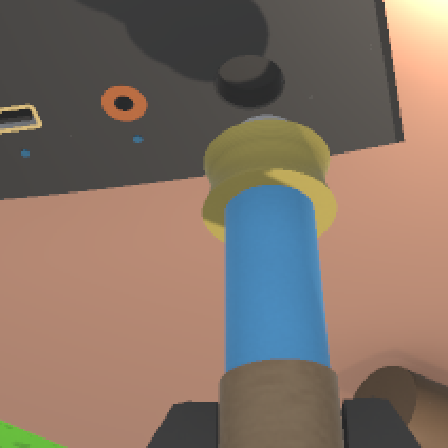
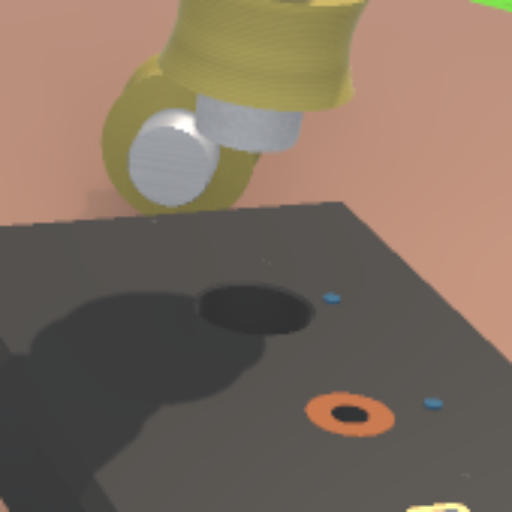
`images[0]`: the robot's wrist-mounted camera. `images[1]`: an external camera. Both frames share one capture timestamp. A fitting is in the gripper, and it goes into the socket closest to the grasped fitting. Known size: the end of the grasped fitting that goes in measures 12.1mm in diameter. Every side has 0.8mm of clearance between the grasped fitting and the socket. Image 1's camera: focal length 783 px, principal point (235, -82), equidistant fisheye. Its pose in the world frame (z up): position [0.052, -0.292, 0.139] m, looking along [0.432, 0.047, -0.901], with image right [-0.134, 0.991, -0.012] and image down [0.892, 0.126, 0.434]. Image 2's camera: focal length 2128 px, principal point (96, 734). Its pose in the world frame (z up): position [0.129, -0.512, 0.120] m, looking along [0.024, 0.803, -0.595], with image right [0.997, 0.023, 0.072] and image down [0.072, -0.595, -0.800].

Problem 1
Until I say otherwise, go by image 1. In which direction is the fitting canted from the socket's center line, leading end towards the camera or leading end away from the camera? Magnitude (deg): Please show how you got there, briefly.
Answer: If it were straight, the fitting would be seen about 42° from end-on
It's seen about 46° from end-on
Its tail end leans 46 - 42 = 4° away from the camera, so its leading end points towards the camera
Answer: Towards, 4°
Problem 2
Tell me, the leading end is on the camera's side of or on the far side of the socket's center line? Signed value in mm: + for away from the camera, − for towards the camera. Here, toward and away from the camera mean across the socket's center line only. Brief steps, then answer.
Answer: Image 1: leading end at (265, 136), socket at (249, 83)
Image 2: leading end at (245, 133), socket at (254, 307)
Let g be the gap along the axis, d the offset away from image 1's camera, and s the offset to the right in image 1
s ≈ 3.0 mm
In image 1 it looks 10.0 mm out along the axis: 0.61 g + 0.79 d - 0.01 s = 10.0
In image 2 it looks 19.2 mm out along the axis: 0.91 g + 0.11 d + 0.41 s = 19.2
Solving: g = 20.1 mm, d = -2.8 mm
Answer: -2.8
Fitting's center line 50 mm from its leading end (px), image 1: (278, 382)
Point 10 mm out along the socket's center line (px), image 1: (249, 114)
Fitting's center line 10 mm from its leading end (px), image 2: (260, 46)
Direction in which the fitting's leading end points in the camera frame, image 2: [-0.14, 0.81, 0.57]
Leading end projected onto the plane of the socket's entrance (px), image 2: (226, 296)
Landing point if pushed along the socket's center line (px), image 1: (263, 71)
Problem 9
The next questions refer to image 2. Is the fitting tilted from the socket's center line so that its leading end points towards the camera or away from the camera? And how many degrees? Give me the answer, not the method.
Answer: Towards, 2°
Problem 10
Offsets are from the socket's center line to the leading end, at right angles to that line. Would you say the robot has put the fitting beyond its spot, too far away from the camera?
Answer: Yes
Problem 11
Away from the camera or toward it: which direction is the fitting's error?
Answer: Away from the camera.
